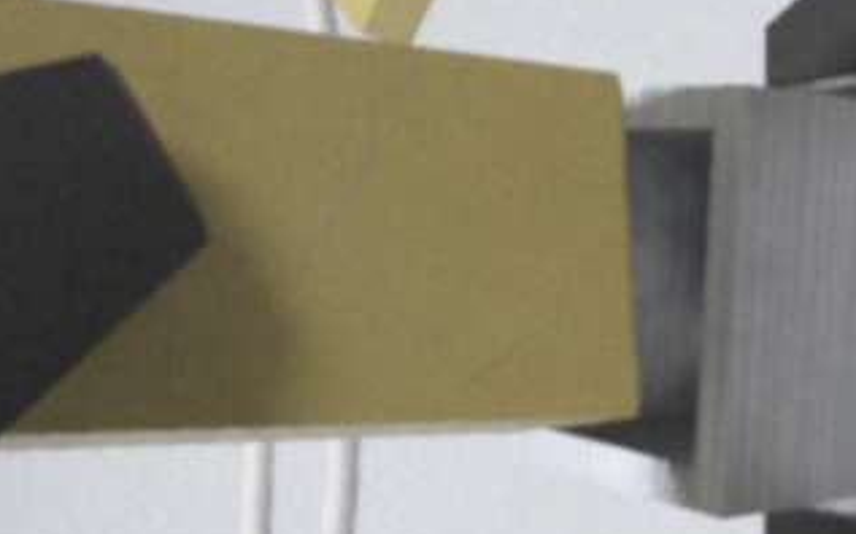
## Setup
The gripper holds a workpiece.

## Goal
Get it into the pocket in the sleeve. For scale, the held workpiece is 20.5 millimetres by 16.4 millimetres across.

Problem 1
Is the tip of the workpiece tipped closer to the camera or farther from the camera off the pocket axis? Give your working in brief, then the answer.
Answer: If it were straight, the workpiece would be seen about 53° from end-on
It's seen about 62° from end-on
Its rear end leans 62 - 53 = 9° farther from the camera, so its tip points closer to the camera
So: closer
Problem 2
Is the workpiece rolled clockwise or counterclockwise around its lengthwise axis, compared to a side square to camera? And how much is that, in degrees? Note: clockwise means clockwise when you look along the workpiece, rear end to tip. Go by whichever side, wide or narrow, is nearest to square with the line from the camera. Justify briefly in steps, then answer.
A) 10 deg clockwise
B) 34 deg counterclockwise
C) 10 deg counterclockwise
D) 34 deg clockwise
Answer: Across its tip, its midline runs from (566, 120) to (580, 411)
Square to the camera, that would run from (579, 116) to (567, 411)
So it's rolled about 10° counterclockwise
So: C
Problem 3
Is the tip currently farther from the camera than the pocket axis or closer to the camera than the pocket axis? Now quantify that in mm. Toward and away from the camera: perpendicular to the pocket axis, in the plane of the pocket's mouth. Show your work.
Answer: Tip at (573, 264), pocket at (617, 288)
Gap along the axis ≈ 5.1 mm
Pushed straight in, it lands at (635, 264)
Its miss has a component of 18.5 px closer to the camera
Scale that way ≈ 9.54 px/mm
Offset = 18.5 / 9.54 = 1.9 mm
So: 1.9 mm closer
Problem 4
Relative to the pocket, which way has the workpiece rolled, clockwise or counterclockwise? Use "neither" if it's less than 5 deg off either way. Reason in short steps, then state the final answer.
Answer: Across its tip, its midline runs from (566, 120) to (580, 411)
Matched to the pocket, that would run from (582, 116) to (564, 410)
So it's rolled about 13° counterclockwise
So: counterclockwise
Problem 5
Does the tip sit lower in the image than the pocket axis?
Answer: no
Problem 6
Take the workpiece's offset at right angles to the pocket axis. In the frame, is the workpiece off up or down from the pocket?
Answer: up
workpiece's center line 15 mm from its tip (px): (341, 254)
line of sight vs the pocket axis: 51 deg
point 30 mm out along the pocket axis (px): (168, 290)
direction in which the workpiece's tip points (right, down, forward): [0.81, 0.02, 0.58]
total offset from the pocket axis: 2.5 mm
